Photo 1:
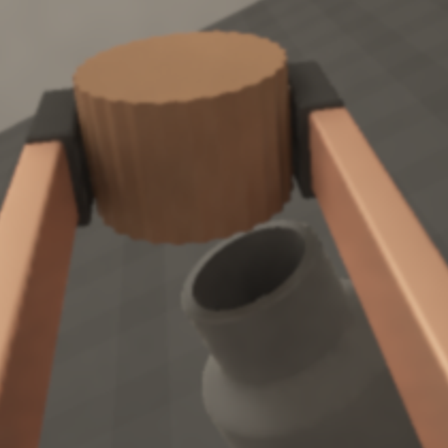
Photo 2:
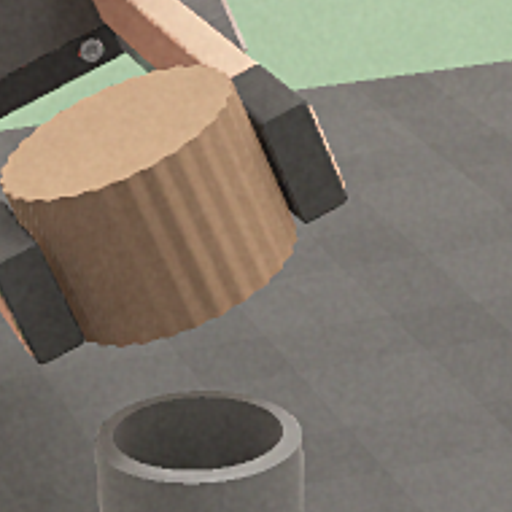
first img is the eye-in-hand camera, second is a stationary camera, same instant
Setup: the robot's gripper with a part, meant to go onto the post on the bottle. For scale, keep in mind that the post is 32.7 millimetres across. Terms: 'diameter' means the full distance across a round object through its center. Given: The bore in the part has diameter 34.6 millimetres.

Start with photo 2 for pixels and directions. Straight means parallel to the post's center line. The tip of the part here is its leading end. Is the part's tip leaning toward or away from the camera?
It's leaning away from the camera.
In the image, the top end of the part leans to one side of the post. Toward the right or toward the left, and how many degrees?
Toward the left, 20.8°
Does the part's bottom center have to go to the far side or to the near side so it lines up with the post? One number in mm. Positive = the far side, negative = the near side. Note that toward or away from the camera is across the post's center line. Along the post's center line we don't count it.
-6.3
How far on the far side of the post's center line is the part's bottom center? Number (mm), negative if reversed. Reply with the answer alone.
6.3
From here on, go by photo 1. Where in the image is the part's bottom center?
(195, 191)
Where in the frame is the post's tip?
(247, 266)
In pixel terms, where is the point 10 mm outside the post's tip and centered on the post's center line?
(227, 230)
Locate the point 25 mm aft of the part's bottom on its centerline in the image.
(180, 68)
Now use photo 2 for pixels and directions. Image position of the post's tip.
(198, 432)
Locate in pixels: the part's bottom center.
(183, 276)
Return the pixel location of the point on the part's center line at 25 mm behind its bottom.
(118, 137)
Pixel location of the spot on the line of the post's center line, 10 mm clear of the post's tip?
(195, 374)
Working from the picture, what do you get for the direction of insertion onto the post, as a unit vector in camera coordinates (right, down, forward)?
[0.02, 0.88, 0.48]
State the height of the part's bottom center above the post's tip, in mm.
24.0 mm
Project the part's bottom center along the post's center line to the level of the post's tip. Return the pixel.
(190, 415)
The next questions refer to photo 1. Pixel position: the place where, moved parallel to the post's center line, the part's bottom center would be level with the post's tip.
(248, 284)
